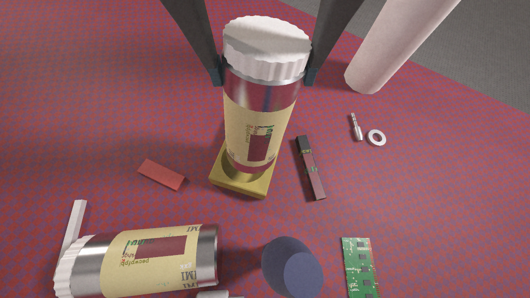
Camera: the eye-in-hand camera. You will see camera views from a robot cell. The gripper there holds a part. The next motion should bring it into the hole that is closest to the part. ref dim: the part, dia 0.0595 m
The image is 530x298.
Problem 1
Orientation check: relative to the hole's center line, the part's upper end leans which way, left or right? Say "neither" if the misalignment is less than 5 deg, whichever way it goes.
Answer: neither
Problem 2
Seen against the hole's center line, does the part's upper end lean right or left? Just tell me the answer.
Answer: Right
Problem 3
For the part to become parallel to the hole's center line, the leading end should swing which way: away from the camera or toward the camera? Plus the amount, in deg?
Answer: Away, 10 deg
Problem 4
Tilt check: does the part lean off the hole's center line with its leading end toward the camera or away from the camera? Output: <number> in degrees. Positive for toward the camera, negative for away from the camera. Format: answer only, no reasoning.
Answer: 10
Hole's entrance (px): (244, 160)
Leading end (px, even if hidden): (251, 152)
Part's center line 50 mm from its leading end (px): (255, 125)
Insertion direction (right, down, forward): [-0.10, 0.41, 0.91]
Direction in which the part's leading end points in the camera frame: [-0.14, 0.55, 0.82]
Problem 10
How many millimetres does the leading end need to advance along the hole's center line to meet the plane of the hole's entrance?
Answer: Can't tell exactly from this far: probably 22 to 48 mm. A closer look would settle it.
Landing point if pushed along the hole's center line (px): (250, 159)
